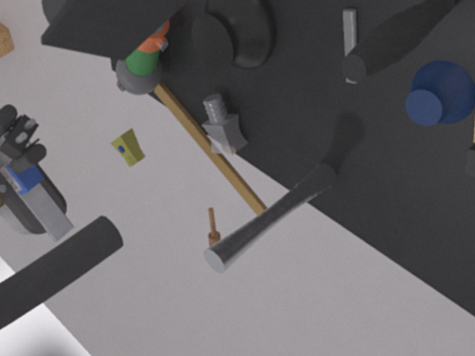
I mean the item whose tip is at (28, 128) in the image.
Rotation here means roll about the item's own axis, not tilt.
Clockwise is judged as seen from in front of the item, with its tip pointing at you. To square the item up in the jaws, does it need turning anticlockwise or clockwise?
Clockwise
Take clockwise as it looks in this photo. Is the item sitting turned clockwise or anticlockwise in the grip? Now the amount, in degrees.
Anticlockwise, 17.7 degrees
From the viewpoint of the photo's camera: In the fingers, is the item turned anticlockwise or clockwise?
Anticlockwise
